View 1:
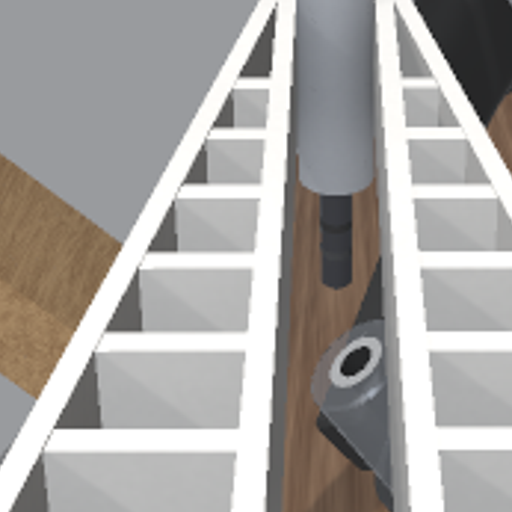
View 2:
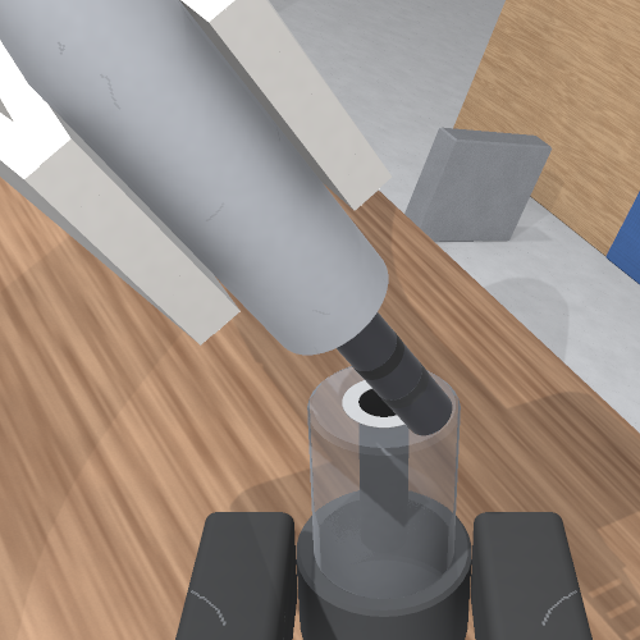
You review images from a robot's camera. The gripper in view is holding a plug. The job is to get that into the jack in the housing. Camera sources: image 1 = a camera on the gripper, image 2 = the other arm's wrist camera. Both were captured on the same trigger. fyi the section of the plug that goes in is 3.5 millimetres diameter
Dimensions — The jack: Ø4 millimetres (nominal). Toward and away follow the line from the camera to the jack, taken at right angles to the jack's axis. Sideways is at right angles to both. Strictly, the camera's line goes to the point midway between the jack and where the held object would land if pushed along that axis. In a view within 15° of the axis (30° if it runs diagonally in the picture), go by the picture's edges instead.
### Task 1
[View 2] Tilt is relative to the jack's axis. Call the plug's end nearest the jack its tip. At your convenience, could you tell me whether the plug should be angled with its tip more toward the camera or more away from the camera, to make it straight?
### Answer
Toward

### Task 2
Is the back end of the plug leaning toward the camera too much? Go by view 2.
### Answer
Yes

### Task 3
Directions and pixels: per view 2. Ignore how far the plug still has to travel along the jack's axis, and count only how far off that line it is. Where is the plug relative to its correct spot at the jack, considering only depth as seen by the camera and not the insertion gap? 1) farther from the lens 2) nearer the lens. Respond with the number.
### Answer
2

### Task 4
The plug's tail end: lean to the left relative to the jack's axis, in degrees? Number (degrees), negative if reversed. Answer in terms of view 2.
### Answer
28.0

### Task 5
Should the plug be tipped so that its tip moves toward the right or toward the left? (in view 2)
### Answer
Its tip should move toward the left.
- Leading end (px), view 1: [336, 282]
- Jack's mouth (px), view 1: [356, 361]
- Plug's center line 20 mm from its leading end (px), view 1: [336, 125]
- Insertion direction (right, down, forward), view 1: [0.55, 0.76, 0.35]
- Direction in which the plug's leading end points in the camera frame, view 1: [0.01, 0.92, 0.40]
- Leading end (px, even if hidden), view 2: [433, 417]
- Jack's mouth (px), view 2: [384, 402]
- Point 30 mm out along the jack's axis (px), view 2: [384, 22]
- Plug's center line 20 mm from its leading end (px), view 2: [276, 238]
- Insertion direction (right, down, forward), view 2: [0.00, 0.88, 0.47]
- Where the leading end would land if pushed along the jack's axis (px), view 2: [431, 465]
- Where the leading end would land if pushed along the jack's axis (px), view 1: [357, 308]
